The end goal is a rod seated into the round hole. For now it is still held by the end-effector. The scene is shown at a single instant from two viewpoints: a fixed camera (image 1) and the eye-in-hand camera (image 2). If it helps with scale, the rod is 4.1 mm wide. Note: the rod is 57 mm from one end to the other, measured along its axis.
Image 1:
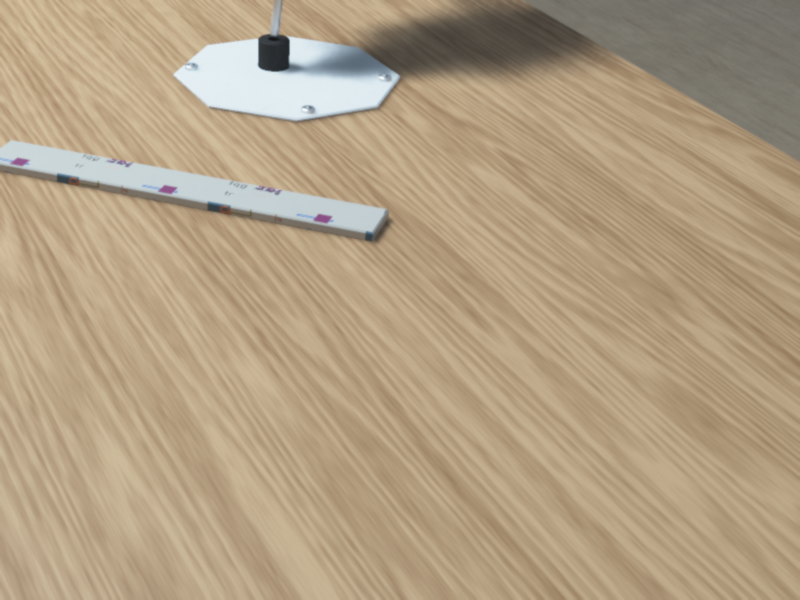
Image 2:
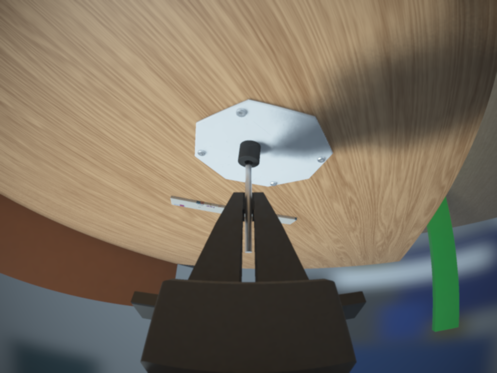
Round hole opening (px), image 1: [274, 38]
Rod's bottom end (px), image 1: [274, 37]
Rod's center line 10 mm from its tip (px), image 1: [276, 16]
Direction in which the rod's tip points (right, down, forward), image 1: [-0.15, 0.86, 0.49]
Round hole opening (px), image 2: [248, 162]
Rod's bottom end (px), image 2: [248, 164]
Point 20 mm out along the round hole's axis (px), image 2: [245, 189]
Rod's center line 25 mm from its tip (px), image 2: [248, 199]
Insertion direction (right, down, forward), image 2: [0.09, -0.89, 0.44]
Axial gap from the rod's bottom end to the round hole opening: 1.1 mm
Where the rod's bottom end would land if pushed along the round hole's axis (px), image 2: [248, 163]
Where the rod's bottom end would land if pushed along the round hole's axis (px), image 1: [273, 39]
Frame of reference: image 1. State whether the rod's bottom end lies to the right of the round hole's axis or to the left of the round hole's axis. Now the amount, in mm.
0.1 mm left
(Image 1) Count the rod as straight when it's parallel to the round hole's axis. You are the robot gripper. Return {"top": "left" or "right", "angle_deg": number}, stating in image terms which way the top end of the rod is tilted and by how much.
{"top": "right", "angle_deg": 5}
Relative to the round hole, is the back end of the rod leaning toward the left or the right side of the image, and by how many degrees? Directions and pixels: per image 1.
Toward the right side, 5 degrees
